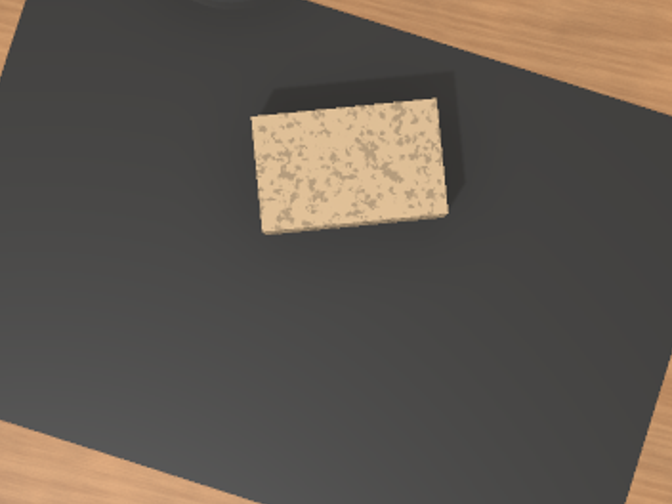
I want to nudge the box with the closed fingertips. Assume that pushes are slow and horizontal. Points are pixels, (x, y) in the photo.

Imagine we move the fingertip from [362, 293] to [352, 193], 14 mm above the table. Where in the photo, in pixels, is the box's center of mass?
[349, 167]

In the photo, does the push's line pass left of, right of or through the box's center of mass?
Through it

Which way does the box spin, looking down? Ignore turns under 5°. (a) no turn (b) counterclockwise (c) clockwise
a
